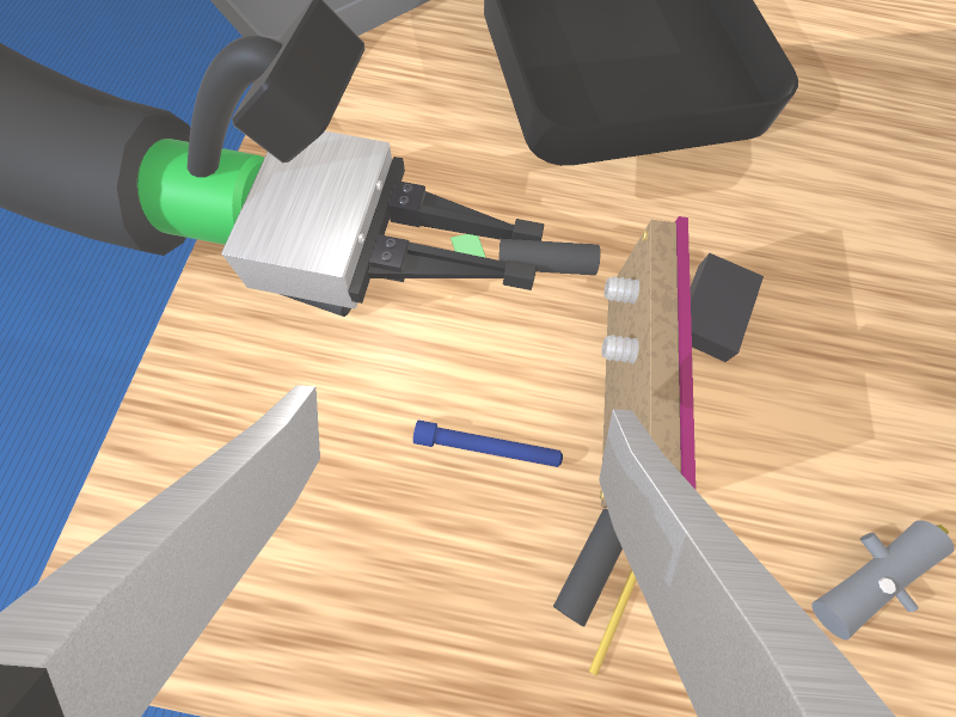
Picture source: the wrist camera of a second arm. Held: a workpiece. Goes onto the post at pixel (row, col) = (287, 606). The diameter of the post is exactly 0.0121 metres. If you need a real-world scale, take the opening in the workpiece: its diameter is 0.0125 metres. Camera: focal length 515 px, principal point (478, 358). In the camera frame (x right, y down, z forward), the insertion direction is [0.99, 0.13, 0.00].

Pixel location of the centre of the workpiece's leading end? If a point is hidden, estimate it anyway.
(597, 260)
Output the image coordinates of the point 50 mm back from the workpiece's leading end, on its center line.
(503, 254)
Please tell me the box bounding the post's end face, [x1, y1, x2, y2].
[604, 278, 609, 297]
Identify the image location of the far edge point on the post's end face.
(604, 287)
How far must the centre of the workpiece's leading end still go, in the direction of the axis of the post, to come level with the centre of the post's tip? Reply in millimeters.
1.2 mm
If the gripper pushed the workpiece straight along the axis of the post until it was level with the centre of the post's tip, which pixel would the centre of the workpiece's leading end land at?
(599, 260)
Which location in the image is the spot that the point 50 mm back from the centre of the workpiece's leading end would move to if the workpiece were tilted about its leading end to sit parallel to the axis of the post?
(503, 247)
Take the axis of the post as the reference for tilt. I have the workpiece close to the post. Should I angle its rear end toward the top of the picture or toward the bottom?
Top
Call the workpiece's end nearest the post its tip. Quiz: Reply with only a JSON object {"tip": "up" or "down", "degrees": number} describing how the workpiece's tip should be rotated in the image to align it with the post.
{"tip": "down", "degrees": 4.3}
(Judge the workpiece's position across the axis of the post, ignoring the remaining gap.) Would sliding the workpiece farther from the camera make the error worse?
Yes
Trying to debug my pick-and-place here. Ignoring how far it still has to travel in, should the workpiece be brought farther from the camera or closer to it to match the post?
Closer
